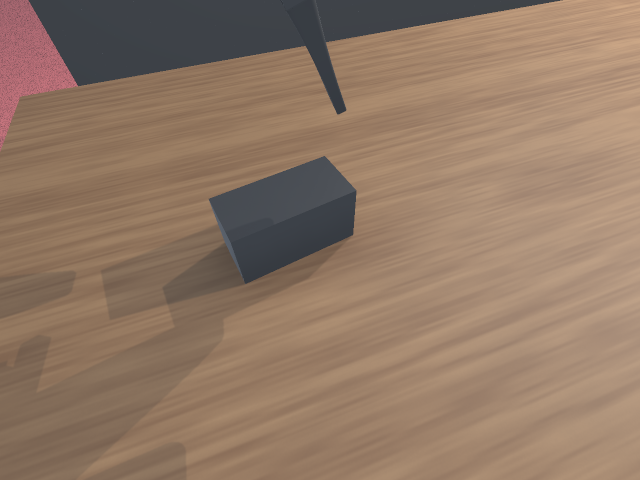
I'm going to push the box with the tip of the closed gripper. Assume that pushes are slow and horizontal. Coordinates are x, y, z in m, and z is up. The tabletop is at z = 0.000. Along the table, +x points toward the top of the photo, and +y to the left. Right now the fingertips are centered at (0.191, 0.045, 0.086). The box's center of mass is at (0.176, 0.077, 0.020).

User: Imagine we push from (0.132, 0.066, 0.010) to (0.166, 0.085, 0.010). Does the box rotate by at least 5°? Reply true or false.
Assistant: true
